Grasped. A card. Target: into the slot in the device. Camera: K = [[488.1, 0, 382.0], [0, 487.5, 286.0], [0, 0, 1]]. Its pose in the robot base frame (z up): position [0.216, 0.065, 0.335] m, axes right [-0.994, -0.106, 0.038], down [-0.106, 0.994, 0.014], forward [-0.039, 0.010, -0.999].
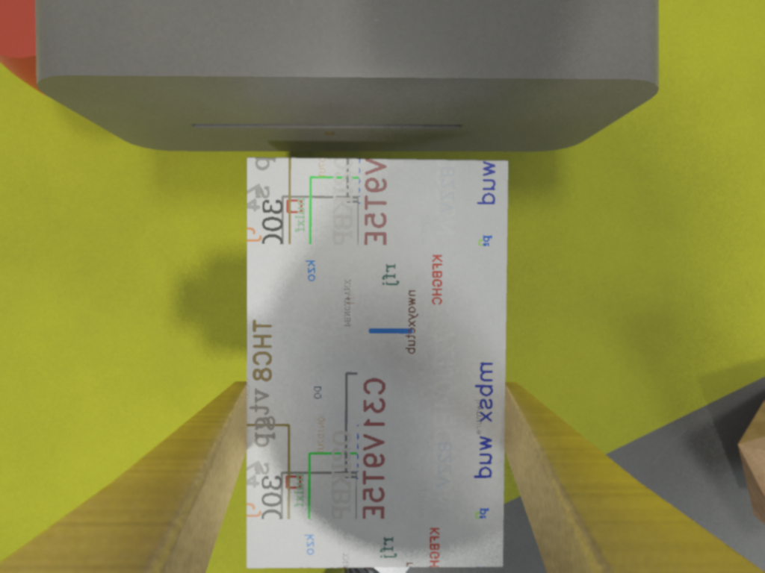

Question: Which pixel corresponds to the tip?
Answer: (378, 159)
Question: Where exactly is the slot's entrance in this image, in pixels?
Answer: (328, 126)
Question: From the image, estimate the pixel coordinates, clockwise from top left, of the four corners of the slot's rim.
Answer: (193, 124), (459, 125), (457, 128), (197, 127)
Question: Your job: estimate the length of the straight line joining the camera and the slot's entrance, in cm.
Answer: 10.7 cm
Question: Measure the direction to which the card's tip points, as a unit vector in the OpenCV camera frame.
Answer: [0.01, -1.00, -0.02]
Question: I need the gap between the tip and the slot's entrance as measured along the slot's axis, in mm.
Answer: 6.9 mm
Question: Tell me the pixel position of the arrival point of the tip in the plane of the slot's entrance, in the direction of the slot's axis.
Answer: (378, 125)
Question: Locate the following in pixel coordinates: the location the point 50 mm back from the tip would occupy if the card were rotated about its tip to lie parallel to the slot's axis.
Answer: (380, 398)
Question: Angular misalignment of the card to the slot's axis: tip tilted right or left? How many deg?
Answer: Right, 0.9°
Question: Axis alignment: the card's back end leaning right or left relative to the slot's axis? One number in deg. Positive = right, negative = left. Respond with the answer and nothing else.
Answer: -0.9
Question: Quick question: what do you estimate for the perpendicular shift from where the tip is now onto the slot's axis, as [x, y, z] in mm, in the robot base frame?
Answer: [10.3, 1.2, -0.3]
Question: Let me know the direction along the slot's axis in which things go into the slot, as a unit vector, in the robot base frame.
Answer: [0.12, -0.99, 0.00]
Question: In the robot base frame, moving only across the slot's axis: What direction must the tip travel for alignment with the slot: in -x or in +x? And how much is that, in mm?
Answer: +x, 10.3 mm
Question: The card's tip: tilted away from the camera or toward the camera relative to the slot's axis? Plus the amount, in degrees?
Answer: Toward, 0.5°
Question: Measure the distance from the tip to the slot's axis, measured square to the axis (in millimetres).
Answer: 10.4 mm
